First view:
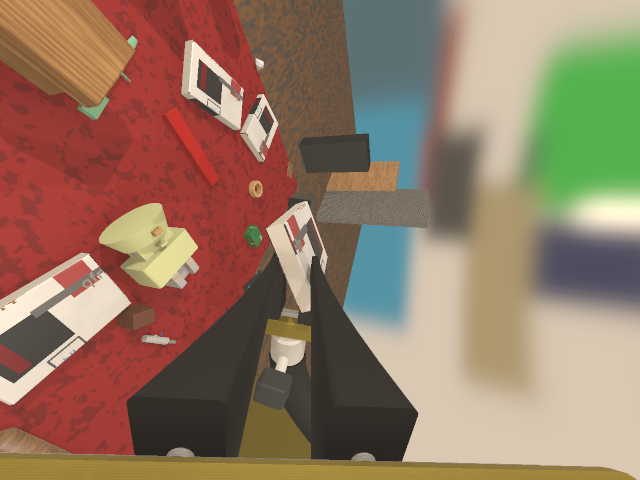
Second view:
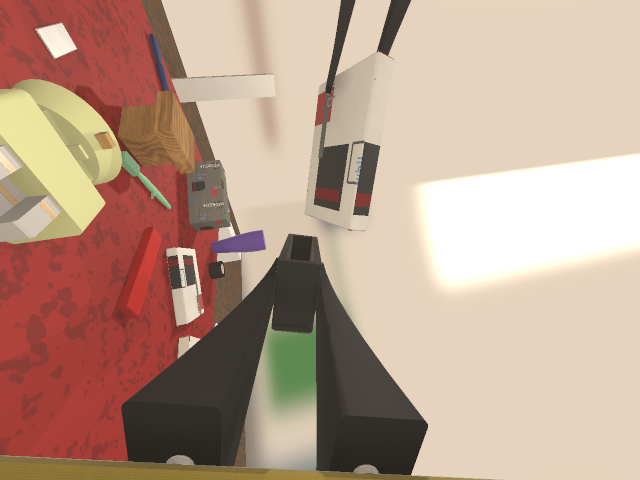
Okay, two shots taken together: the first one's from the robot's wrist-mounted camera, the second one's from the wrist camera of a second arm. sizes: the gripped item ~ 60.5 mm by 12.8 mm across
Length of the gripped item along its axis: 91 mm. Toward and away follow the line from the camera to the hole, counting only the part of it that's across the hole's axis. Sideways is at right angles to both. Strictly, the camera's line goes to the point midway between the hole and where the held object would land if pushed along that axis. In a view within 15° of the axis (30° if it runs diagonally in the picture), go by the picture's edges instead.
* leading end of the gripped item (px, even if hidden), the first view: [311, 231]
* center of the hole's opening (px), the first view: [296, 232]
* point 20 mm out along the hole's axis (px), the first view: [292, 237]
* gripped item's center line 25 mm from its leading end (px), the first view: [308, 239]
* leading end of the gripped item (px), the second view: [330, 221]
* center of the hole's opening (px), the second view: [301, 245]
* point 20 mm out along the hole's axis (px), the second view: [305, 215]
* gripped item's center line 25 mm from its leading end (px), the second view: [336, 184]
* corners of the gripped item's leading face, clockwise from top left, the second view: [304, 214], [317, 215], [365, 231], [350, 231]
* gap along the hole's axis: 17 mm
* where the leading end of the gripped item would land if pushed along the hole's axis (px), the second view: [327, 245]
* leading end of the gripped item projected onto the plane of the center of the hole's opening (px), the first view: [313, 227]
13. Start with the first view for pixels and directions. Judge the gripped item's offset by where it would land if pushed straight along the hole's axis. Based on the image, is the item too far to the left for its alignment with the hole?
No
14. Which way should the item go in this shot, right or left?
It should go left.
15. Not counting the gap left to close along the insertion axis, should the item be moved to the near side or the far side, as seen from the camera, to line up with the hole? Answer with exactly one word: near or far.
far
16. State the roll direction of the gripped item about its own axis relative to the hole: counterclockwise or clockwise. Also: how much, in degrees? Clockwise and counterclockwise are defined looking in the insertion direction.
27° counterclockwise
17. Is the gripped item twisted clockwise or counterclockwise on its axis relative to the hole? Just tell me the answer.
counterclockwise
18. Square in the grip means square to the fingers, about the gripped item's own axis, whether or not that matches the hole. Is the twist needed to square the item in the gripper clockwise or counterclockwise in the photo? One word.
clockwise
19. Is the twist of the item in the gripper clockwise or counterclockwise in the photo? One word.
counterclockwise
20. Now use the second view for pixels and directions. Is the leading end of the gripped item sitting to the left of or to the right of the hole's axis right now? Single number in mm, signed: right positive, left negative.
17
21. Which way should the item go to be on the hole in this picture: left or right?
left
